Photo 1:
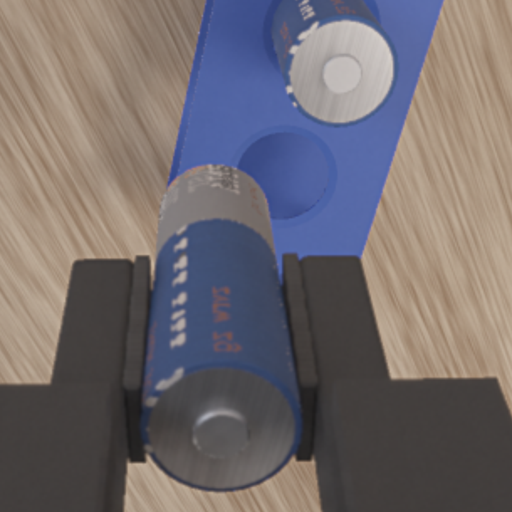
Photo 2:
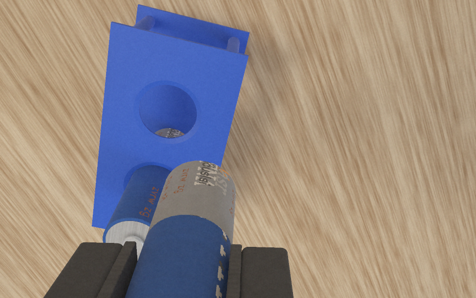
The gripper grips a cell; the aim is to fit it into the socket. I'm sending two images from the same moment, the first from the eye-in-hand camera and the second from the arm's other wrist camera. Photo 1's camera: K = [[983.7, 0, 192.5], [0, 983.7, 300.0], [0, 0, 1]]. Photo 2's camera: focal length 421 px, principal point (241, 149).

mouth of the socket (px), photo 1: (282, 178)
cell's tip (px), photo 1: (213, 215)
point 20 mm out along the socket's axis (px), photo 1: (289, 212)
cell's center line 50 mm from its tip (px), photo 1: (218, 350)
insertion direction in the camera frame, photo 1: [0.00, -0.47, 0.88]
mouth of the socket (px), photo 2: (167, 113)
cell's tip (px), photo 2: (200, 191)
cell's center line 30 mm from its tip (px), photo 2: (185, 263)
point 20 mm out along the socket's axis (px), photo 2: (156, 137)
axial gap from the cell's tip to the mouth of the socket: 39.3 mm
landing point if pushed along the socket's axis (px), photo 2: (212, 133)
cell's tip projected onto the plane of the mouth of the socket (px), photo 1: (211, 146)
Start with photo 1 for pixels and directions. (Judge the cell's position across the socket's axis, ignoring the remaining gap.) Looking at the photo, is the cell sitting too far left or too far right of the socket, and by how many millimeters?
Too far left, 15.2 mm
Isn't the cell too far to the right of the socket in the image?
No
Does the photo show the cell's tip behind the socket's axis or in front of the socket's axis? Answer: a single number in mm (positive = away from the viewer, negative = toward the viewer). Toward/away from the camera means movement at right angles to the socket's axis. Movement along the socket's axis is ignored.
-9.8
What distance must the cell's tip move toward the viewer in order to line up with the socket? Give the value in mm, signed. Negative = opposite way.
-9.8
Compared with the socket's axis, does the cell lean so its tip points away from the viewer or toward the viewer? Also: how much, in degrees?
0 degrees
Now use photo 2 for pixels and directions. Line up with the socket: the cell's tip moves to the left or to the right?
left
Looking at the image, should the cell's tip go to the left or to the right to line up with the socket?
left
